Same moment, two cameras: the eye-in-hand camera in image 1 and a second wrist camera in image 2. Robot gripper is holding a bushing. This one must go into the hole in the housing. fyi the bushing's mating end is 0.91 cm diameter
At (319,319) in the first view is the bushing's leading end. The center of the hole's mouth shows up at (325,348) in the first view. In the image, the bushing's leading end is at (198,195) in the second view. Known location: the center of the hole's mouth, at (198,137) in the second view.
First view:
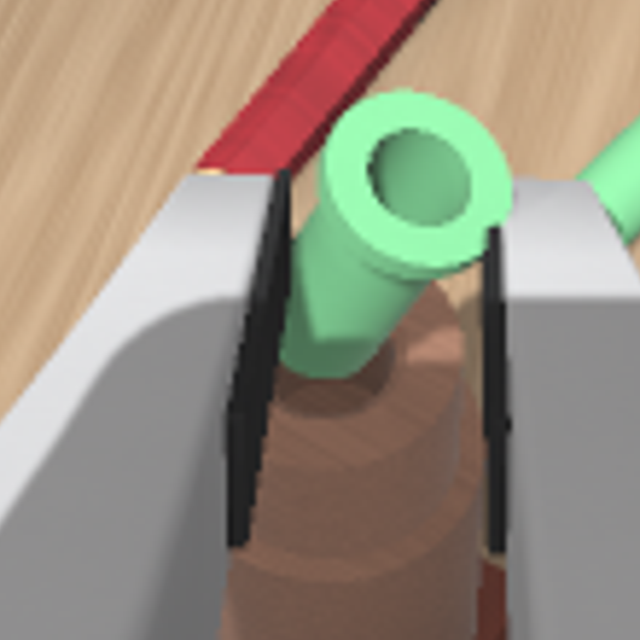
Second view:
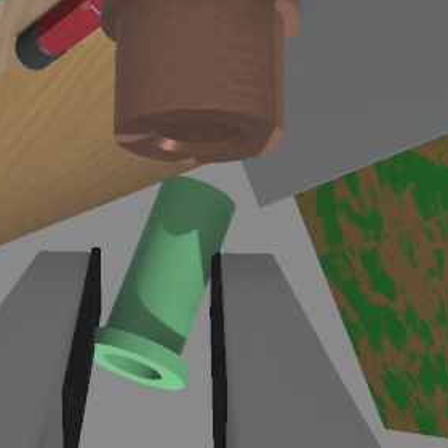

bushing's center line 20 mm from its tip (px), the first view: (410,190)
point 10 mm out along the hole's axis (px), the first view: (321,273)
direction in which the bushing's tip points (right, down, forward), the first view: [-0.30, 0.42, 0.86]
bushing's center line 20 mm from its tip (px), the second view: (138,352)
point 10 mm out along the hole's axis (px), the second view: (197,219)
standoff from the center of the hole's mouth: 8 mm
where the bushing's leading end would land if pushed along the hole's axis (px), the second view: (199,131)
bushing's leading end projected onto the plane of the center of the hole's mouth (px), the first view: (323,376)
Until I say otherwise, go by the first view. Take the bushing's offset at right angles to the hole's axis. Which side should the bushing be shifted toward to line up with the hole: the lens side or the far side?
the far side
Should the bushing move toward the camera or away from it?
away
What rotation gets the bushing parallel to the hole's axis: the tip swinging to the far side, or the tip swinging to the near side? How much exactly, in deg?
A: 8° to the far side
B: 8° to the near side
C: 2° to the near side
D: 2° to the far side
B
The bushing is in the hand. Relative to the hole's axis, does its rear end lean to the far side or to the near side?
near side
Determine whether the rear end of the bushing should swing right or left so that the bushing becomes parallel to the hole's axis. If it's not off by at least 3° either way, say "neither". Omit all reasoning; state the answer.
left
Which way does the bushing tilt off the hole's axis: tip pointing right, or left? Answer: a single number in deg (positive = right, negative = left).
-18
